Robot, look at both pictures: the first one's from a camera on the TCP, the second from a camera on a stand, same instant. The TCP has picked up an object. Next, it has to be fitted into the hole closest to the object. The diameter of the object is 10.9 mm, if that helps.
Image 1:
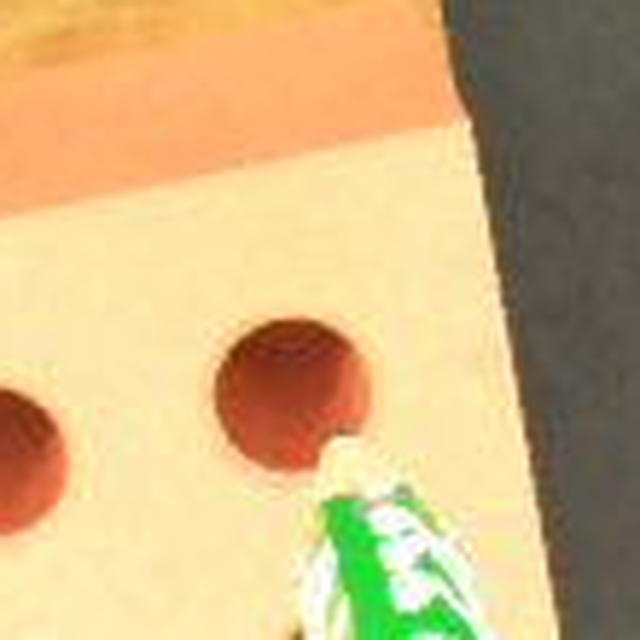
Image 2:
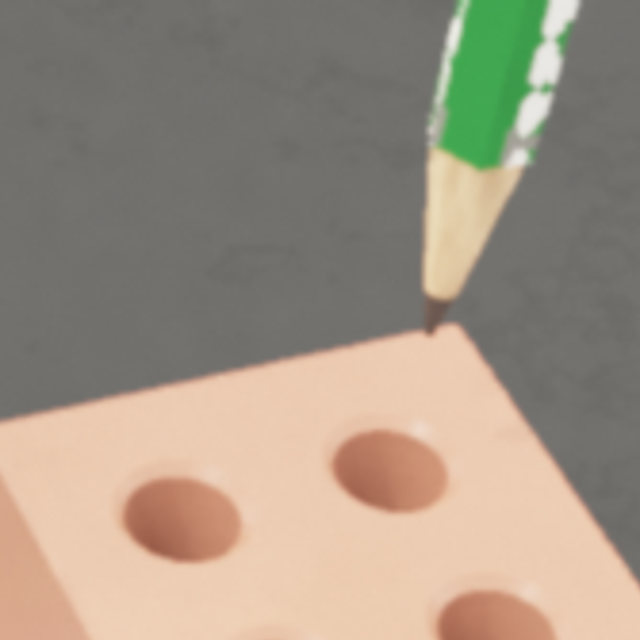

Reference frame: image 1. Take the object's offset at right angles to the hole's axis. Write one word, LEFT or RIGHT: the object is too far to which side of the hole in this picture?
RIGHT
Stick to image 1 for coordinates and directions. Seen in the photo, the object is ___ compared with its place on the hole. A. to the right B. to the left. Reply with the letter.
A
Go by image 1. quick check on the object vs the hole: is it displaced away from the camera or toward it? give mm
toward the camera, 2.7 mm
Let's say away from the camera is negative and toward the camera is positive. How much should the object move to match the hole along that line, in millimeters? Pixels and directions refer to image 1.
-2.7 mm
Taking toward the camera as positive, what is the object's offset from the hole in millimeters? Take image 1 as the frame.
2.7 mm
